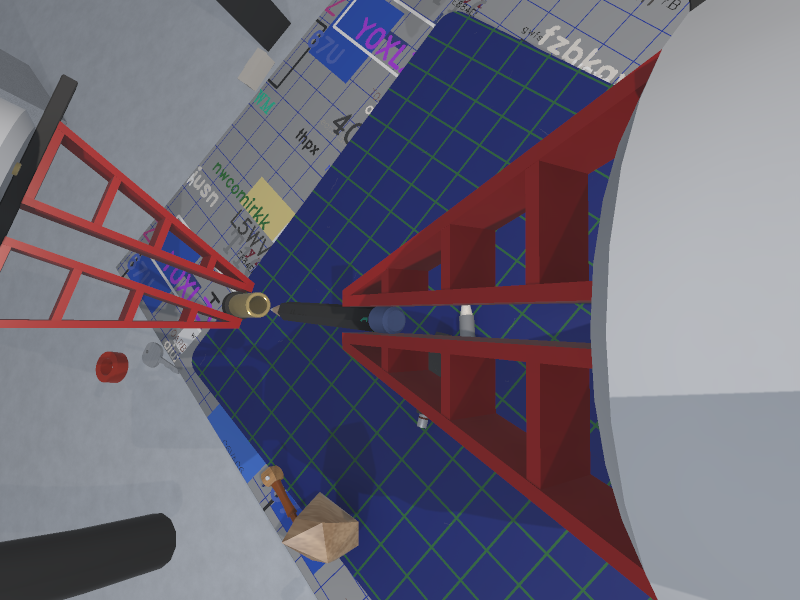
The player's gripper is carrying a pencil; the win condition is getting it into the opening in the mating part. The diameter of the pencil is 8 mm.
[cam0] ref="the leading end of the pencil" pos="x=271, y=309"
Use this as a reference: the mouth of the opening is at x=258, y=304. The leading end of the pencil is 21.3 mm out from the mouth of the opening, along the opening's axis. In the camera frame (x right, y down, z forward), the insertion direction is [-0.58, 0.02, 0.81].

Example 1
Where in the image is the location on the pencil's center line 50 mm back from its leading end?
x=324, y=314
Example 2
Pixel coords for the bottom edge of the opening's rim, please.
x=258, y=314
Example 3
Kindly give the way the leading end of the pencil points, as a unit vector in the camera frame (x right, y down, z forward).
[-0.58, -0.02, 0.81]
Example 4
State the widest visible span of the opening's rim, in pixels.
18 px
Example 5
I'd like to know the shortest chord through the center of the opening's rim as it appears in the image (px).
18 px
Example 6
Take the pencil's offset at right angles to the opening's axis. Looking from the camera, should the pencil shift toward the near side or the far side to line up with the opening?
Far side
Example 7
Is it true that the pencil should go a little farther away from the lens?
Yes
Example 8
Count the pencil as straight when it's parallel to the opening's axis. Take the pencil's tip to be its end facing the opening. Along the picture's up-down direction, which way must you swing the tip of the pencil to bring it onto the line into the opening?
Downward
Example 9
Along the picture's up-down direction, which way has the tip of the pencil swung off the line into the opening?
Upward
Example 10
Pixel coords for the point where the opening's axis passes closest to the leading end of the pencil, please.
x=275, y=304
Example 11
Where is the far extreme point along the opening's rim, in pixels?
x=267, y=304
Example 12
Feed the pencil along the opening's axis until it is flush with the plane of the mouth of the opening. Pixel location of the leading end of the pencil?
x=254, y=309
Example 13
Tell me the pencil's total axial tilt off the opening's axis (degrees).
2 degrees
